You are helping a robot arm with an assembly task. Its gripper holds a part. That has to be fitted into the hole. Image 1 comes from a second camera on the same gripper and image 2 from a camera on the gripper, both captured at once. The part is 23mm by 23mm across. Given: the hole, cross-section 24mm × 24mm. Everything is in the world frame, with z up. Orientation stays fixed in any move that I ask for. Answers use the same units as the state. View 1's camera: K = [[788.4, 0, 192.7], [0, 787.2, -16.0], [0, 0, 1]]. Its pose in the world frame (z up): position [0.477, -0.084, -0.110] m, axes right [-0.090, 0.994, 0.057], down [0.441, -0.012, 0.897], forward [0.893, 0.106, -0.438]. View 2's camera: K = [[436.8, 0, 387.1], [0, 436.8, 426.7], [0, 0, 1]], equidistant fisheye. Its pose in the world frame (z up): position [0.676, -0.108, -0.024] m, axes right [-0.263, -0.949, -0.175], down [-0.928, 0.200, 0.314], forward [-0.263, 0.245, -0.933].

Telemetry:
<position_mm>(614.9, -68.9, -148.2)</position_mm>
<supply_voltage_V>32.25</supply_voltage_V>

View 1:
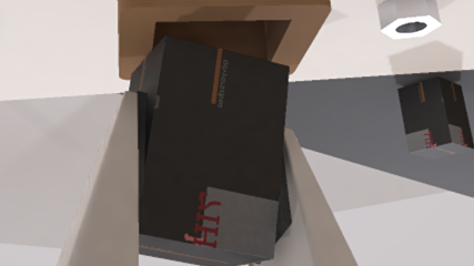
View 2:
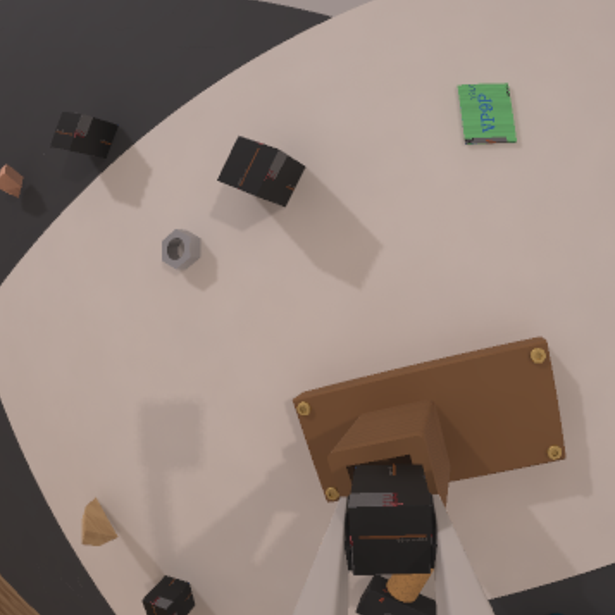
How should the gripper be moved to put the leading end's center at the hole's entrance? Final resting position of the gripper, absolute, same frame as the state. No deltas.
(614.9, -66.8, -152.8)
